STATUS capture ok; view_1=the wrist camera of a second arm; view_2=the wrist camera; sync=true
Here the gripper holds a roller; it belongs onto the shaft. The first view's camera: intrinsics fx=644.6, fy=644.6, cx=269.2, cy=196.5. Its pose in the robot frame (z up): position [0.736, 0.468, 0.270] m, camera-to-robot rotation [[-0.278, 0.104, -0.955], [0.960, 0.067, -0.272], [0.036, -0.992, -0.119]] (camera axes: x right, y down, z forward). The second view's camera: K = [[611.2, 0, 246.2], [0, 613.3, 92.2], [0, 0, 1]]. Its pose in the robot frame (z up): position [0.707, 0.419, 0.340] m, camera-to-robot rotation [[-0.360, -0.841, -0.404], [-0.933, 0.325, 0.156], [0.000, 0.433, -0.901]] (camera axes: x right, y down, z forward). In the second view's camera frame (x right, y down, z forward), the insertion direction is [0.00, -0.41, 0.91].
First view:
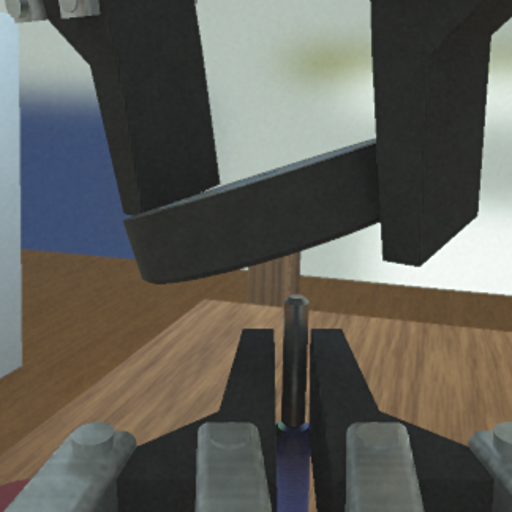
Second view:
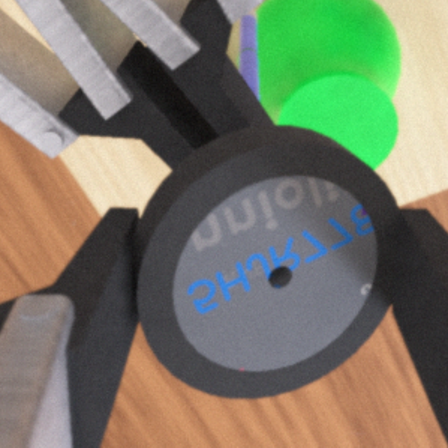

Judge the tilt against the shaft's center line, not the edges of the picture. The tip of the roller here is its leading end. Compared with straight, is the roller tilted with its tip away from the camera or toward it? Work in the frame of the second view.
It's tilted with its tip away from the camera.
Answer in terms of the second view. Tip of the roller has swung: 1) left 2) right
1
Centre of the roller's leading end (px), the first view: (287, 232)
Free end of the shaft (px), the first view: (296, 296)
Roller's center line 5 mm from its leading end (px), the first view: (277, 203)
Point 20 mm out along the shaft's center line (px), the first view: (300, 172)
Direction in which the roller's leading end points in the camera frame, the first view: [0.30, 0.95, 0.06]
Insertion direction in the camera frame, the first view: [-0.02, 0.99, 0.14]
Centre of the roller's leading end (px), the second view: (261, 247)
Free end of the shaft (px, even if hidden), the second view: (249, 214)
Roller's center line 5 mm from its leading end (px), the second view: (270, 262)
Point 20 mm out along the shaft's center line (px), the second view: (249, 285)
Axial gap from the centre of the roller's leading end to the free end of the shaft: 10.2 mm
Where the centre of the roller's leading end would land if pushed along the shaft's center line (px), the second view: (260, 214)
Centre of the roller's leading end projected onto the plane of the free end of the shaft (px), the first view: (285, 293)
